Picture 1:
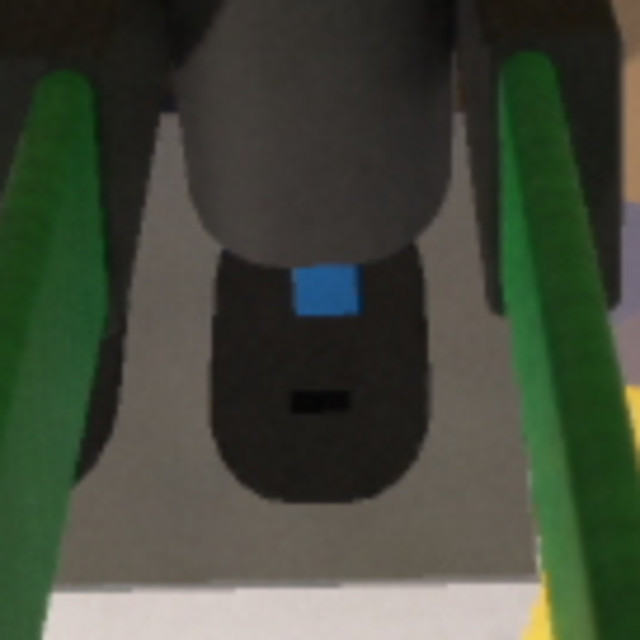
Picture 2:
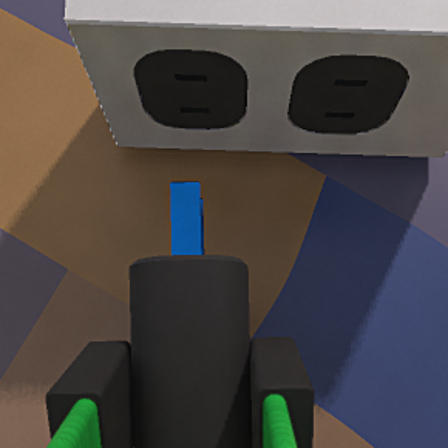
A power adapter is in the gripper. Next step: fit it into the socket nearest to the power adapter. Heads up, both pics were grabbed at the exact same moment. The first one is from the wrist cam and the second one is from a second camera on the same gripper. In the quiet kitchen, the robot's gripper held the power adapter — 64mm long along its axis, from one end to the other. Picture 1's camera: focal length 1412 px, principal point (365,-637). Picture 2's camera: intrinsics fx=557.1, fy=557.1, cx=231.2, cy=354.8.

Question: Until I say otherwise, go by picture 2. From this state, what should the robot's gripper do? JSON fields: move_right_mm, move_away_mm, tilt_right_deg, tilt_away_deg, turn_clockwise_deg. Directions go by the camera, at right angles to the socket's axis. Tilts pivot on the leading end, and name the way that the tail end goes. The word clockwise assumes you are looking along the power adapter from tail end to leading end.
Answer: {"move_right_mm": 0.2, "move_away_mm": -0.2, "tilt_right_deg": -4, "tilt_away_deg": -7, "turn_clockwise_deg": 0}
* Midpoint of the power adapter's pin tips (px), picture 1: (326,245)
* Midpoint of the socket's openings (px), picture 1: (320,337)
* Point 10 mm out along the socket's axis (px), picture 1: (322,300)
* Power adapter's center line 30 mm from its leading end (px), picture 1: (315,66)
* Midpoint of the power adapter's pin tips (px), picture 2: (187,190)
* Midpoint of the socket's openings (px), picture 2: (192,94)
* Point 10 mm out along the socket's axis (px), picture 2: (190,135)
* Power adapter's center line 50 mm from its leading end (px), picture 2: (192,411)
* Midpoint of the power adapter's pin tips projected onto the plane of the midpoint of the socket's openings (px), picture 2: (192,95)
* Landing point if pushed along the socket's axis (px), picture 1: (321,335)
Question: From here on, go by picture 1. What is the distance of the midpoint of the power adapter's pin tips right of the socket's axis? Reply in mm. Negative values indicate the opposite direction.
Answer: 0
